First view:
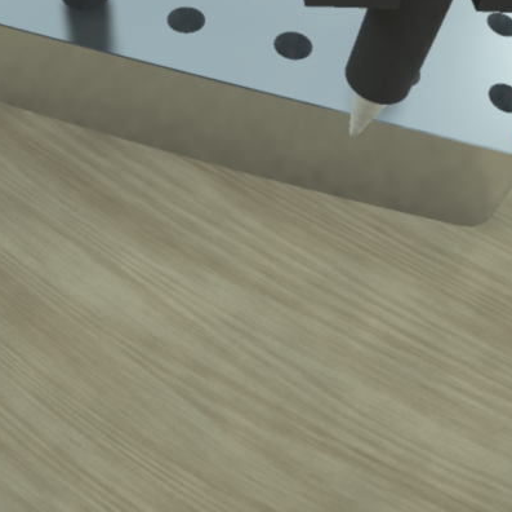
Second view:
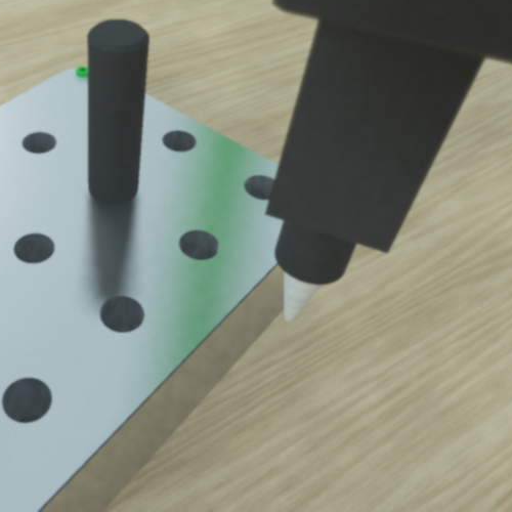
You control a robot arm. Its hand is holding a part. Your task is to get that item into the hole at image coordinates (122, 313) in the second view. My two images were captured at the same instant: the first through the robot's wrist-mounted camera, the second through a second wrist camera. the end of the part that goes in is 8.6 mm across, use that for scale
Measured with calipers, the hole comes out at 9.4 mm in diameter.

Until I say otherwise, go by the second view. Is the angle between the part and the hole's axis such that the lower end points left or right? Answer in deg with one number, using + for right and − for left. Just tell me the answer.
0
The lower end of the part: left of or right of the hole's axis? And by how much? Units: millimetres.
32.4 mm right
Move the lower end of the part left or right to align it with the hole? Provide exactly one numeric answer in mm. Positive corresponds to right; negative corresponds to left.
-32.4
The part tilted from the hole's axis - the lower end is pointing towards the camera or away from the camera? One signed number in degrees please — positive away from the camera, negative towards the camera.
-4
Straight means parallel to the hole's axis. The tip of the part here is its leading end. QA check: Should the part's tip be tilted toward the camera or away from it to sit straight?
The tip should be tilted 4° away from the camera.
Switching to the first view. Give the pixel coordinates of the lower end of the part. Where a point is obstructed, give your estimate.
(353, 133)
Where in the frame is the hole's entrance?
(293, 45)
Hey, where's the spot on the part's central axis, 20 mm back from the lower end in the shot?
(383, 64)
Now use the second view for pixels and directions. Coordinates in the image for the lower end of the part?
(288, 317)
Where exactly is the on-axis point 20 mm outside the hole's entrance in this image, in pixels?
(126, 250)
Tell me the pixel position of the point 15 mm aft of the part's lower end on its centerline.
(307, 264)
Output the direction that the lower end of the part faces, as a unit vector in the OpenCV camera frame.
[-0.05, 0.74, 0.67]
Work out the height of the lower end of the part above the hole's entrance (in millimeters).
7.6
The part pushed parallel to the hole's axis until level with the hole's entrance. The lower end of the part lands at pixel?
(280, 340)
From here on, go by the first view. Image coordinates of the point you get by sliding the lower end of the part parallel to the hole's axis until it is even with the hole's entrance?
(345, 155)
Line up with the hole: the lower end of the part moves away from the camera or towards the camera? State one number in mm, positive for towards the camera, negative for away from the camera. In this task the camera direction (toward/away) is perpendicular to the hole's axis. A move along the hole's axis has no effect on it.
-27.5
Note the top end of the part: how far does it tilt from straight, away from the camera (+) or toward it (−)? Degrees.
2°
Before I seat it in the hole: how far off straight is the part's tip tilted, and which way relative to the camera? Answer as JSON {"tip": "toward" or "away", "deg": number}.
{"tip": "toward", "deg": 2}
